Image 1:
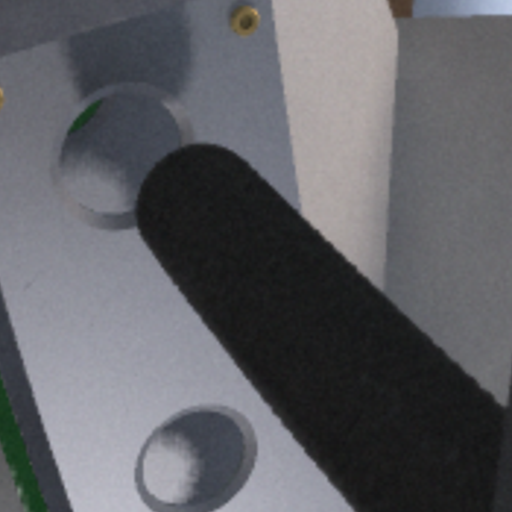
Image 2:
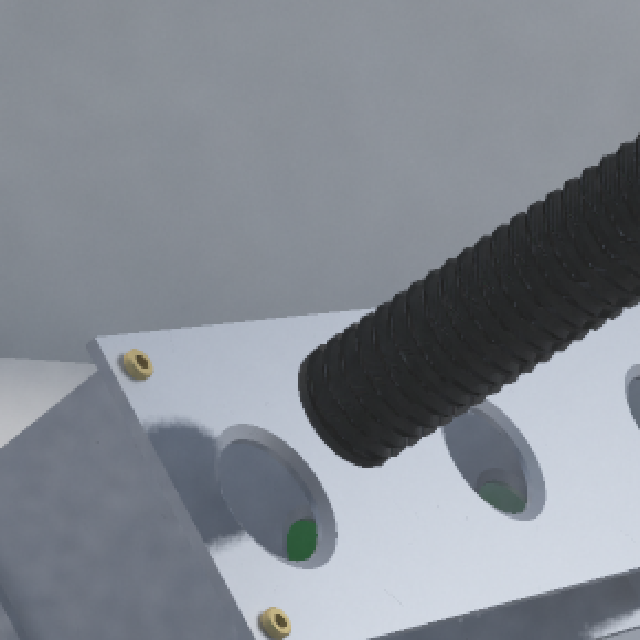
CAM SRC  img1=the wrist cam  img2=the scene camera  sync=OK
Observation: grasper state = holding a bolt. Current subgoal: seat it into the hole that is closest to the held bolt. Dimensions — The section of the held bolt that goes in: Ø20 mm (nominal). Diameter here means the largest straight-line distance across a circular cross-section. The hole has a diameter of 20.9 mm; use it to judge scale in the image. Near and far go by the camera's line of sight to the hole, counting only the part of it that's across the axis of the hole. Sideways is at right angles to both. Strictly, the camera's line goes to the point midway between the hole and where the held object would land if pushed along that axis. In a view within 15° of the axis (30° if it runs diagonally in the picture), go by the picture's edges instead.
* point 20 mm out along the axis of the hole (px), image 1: [171, 205]
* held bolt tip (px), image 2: [341, 411]
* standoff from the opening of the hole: 14.8 mm
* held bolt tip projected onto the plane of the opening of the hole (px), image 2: [273, 462]
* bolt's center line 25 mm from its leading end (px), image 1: [258, 274]
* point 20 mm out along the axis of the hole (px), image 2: [369, 426]

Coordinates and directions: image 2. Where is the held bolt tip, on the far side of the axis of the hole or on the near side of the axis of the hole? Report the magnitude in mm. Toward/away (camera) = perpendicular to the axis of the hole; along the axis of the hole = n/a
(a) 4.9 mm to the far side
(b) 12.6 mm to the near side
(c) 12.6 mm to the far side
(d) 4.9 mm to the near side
a

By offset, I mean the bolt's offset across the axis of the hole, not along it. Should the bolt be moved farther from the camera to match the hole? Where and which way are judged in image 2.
No
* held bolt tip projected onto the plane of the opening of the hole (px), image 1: [159, 167]

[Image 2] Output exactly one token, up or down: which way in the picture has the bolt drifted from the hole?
up
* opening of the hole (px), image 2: [276, 496]
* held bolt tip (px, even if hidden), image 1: [194, 201]

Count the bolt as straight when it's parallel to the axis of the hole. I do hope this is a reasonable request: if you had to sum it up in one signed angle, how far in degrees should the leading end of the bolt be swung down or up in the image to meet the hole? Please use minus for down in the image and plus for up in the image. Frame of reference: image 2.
-3°
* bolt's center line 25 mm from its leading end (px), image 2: [466, 330]
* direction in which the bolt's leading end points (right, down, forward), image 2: [-0.72, 0.45, 0.52]
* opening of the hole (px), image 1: [124, 157]

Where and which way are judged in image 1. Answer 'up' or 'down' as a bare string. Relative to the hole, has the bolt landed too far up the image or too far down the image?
down

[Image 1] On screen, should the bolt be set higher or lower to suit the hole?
higher
